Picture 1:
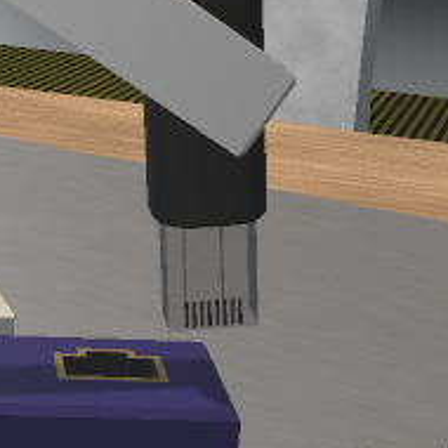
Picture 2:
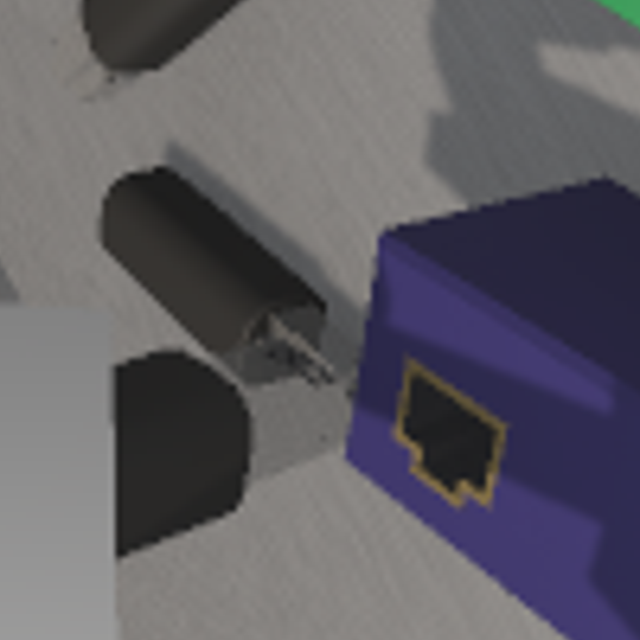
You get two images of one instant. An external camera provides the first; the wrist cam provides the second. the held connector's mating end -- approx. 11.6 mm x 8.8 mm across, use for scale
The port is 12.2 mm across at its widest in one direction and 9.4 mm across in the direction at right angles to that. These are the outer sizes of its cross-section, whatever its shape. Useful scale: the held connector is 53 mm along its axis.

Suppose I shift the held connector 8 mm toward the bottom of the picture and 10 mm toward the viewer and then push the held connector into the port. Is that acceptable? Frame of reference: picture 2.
No. Swing the held connector's rear end 3 degrees toward the top of the picture and 6 degrees away from the viewer, pivoting on its leading end. Then make that move, and guide it straight in.
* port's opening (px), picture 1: [110, 367]
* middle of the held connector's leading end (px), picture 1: [209, 320]
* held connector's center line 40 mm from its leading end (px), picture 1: [201, 18]
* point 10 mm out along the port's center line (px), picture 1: [115, 294]
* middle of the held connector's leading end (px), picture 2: [312, 389]
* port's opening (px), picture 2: [448, 431]
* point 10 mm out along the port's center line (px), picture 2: [370, 458]
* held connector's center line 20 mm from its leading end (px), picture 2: [159, 445]
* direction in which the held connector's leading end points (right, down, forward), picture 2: [0.84, -0.23, 0.50]
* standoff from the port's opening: 7 mm
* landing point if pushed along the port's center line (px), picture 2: [365, 373]
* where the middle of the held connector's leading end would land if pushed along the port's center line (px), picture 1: [205, 369]

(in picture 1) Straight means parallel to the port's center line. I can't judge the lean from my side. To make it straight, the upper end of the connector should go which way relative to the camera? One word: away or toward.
away

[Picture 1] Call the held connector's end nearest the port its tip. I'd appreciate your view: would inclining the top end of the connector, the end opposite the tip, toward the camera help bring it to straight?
No
